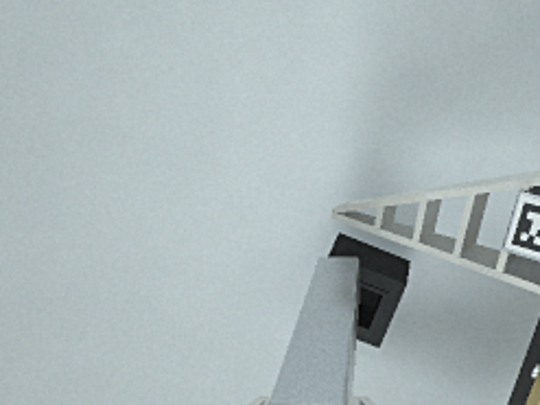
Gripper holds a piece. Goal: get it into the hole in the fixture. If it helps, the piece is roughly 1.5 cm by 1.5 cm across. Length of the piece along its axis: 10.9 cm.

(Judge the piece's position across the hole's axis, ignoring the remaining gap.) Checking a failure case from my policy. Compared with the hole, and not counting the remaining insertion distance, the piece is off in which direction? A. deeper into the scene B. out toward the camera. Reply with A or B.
B
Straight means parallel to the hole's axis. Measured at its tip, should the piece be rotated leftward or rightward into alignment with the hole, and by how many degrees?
Rightward, 4°
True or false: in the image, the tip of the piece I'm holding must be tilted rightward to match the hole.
True
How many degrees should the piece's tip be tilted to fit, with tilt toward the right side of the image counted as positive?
4°
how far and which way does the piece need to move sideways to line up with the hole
10 mm right
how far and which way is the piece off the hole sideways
10 mm left
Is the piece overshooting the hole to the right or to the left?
left
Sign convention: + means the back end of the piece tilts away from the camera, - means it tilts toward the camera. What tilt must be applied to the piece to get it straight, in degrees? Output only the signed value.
+8
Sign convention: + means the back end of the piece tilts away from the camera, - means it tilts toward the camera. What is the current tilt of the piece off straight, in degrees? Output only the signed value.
-8
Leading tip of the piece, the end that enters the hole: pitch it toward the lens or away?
Toward the lens
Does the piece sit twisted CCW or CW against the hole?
It sits twisted 21° CCW.
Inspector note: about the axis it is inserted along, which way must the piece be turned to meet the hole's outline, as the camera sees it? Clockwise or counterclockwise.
clockwise
